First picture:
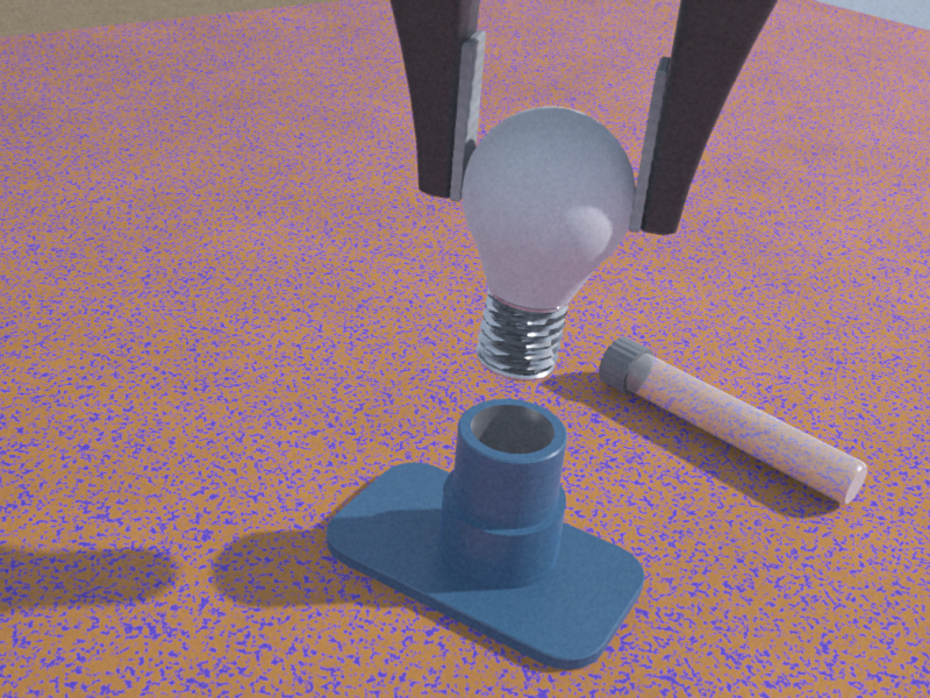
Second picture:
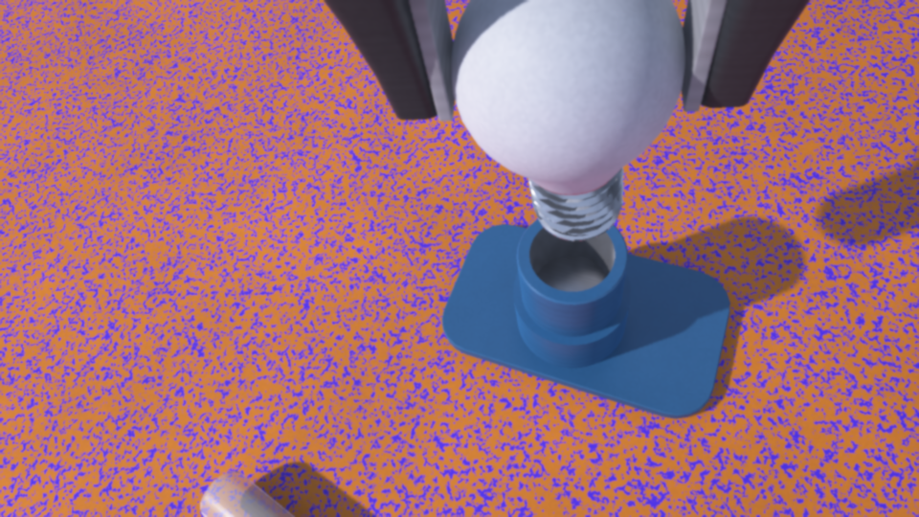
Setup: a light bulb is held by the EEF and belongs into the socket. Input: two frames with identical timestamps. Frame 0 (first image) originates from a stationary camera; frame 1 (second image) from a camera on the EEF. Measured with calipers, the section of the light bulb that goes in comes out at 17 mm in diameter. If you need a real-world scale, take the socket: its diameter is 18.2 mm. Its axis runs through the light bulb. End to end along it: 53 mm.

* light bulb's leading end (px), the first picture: (515,361)

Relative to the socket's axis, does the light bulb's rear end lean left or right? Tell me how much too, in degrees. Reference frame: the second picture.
left, 4°

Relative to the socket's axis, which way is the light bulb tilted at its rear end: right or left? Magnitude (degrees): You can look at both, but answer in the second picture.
left, 4°
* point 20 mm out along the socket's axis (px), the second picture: (572,201)
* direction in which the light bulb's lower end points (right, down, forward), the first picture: [-0.15, 0.86, 0.49]

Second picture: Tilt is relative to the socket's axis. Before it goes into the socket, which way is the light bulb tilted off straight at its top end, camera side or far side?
Camera side

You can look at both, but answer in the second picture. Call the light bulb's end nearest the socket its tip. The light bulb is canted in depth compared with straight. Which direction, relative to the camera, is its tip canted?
Away from the camera

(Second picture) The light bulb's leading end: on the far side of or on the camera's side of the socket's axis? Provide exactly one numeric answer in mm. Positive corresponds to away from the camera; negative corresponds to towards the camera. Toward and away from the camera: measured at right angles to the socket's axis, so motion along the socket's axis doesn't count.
1.0
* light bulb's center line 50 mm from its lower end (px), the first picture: (561,128)
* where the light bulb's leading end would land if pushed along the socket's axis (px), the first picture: (506,429)
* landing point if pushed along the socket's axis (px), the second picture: (576,249)
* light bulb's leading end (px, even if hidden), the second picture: (577,204)
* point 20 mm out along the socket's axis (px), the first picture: (522,349)
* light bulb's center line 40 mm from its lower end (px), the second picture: (563,52)
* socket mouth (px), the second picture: (571,253)
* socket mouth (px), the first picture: (512,428)
